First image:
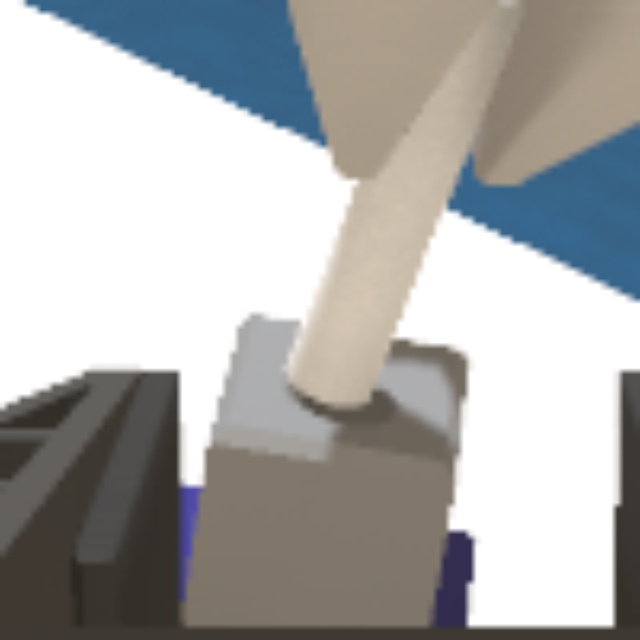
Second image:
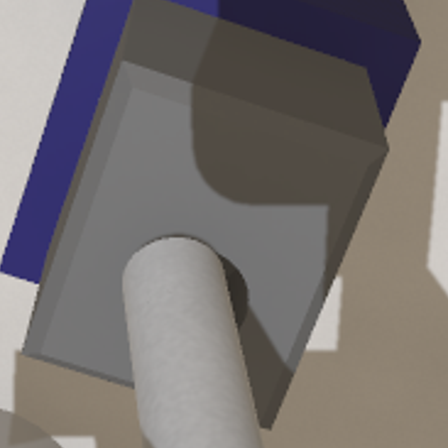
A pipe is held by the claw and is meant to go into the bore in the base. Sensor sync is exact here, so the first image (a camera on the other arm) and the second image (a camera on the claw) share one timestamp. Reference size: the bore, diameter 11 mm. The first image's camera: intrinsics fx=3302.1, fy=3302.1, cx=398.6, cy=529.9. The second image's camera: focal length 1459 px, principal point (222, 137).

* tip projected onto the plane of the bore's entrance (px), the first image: (327, 389)
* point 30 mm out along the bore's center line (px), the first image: (393, 134)
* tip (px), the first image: (328, 380)
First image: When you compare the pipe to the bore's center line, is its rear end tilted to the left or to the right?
right
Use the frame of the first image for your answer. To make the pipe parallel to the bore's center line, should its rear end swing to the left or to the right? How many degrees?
left, 10°
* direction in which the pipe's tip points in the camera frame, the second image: [-0.13, -0.50, 0.86]
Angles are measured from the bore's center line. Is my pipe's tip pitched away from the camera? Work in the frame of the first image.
Yes.
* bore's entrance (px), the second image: (190, 300)
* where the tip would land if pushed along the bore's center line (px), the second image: (173, 274)
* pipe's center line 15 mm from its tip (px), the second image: (191, 384)
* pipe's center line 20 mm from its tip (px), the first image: (390, 222)
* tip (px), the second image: (173, 280)
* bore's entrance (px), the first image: (347, 401)
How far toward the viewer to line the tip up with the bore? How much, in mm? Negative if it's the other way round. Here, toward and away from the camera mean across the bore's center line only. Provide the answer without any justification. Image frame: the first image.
2.0
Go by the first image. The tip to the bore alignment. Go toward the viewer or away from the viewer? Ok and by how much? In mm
toward, 2.0 mm
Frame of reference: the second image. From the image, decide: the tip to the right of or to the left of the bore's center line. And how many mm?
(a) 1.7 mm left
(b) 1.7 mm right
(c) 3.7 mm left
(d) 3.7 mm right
a
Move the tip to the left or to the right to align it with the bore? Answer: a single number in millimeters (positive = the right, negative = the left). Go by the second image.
1.7
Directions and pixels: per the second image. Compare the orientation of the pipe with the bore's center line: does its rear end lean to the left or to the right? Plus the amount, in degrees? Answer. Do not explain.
right, 8°
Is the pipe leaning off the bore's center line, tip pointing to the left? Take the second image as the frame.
yes
